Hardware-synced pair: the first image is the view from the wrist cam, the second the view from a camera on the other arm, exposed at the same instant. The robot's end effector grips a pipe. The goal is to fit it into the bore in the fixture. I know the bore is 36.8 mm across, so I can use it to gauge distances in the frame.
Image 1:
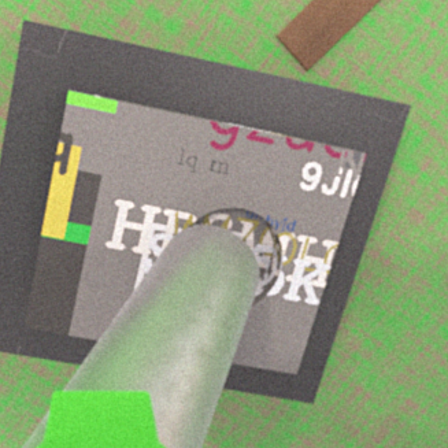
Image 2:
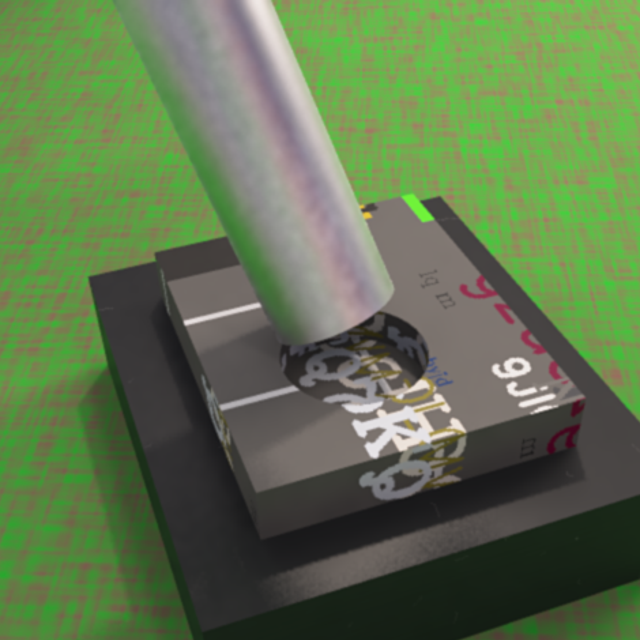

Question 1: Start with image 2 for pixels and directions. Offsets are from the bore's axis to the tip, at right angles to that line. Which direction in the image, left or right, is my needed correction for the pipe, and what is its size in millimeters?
Right, 4.6 mm
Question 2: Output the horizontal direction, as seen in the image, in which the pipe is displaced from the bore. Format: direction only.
left
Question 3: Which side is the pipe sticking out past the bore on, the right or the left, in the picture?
left
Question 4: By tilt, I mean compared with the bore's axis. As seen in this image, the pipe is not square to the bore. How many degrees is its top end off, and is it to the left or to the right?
22 degrees, to the left
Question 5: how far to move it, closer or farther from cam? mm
closer, 6.9 mm
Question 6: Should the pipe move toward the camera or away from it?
toward
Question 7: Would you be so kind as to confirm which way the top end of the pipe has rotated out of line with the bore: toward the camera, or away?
Away
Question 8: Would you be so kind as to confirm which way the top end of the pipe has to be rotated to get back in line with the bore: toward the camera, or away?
Toward
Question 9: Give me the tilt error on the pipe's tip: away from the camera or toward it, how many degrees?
Toward the camera, 18°
